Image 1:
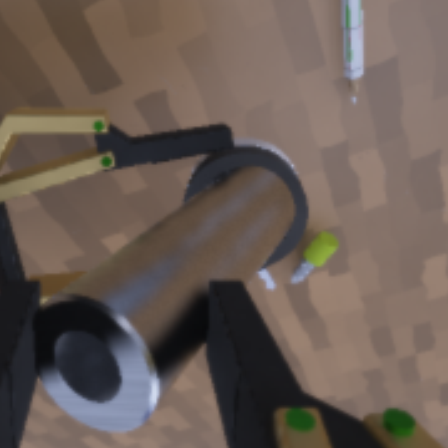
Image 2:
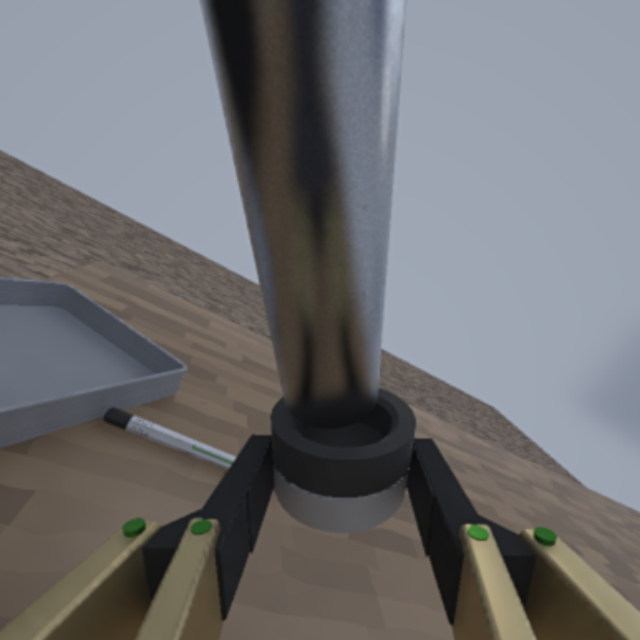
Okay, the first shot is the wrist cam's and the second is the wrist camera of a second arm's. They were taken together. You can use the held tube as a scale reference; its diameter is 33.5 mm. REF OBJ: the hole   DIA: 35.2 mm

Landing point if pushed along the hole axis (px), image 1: (251, 201)
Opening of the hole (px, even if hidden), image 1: (243, 213)
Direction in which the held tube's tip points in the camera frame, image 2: [0.02, 0.70, 0.72]
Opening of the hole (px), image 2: (343, 413)
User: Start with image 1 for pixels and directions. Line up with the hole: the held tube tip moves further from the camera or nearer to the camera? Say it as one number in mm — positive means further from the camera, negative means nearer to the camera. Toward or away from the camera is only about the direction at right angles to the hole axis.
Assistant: 5
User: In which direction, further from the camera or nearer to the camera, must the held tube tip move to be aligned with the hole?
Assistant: Further
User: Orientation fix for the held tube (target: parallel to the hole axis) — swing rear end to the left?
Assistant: No
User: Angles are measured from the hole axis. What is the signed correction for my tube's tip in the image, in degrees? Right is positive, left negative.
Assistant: -19°
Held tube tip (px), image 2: (330, 391)
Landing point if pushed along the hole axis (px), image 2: (330, 407)
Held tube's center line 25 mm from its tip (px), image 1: (230, 227)
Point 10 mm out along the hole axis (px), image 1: (244, 222)
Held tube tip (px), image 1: (251, 206)
